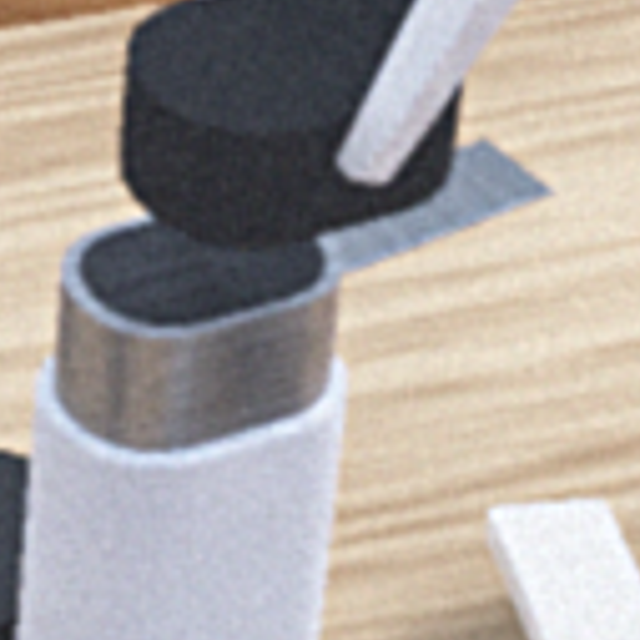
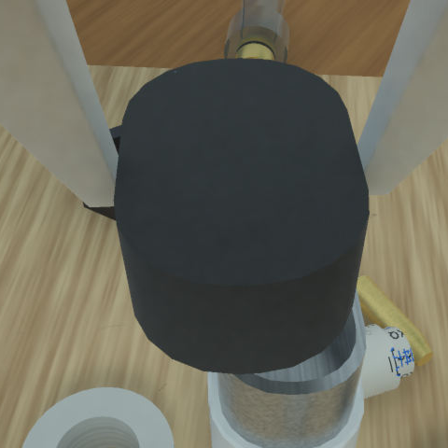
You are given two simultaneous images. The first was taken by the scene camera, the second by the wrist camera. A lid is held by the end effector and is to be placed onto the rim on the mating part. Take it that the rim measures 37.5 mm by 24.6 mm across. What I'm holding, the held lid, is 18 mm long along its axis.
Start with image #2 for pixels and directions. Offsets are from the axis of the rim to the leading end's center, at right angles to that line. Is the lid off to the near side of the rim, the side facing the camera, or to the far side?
near
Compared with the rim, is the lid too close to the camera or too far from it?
Too close
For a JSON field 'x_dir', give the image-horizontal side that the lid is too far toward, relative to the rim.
left
